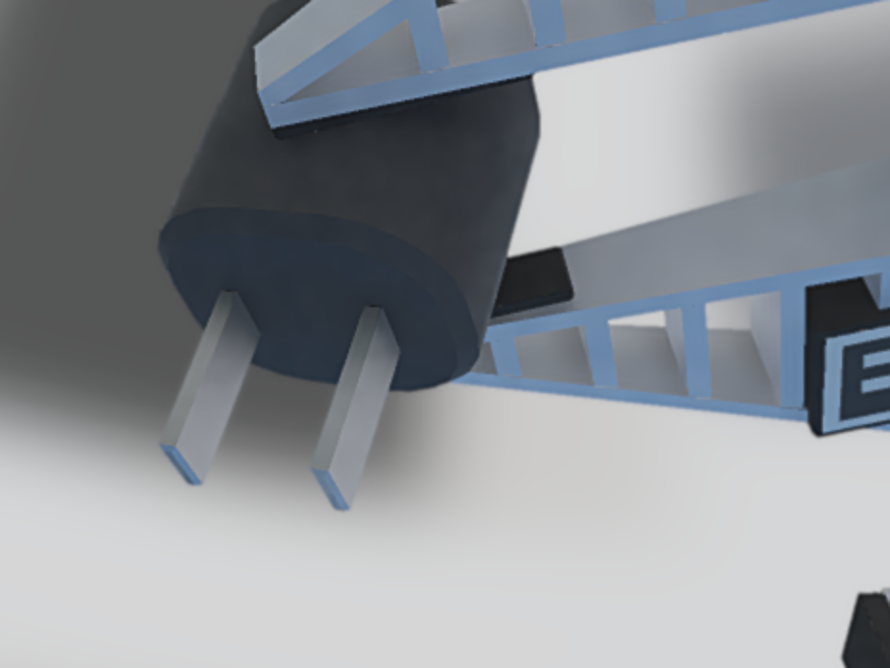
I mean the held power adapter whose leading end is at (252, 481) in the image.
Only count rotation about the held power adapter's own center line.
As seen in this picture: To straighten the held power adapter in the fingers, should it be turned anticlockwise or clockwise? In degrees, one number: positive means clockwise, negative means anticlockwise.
0
